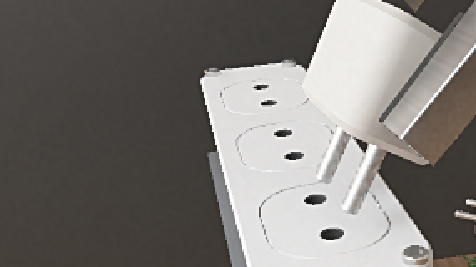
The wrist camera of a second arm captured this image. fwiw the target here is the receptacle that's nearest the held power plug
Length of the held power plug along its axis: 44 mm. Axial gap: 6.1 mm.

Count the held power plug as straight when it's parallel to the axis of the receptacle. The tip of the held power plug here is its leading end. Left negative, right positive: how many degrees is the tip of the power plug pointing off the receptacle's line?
-30°
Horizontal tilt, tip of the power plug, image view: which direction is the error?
Left
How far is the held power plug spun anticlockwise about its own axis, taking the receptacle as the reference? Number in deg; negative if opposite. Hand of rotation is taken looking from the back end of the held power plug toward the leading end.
6
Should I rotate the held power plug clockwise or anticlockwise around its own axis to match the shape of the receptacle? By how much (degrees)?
6° clockwise
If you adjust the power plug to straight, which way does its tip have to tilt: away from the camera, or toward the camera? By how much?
Away from the camera, 11 degrees
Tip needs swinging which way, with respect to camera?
Away from the camera.
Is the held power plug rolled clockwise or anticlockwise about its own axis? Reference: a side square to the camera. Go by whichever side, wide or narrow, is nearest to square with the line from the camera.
Anticlockwise
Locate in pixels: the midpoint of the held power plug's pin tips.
(334, 195)
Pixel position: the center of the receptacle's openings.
(323, 215)
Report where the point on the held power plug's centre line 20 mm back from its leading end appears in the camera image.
(368, 120)
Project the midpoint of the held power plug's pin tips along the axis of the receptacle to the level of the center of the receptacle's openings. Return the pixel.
(337, 217)
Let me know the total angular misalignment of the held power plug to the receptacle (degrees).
32
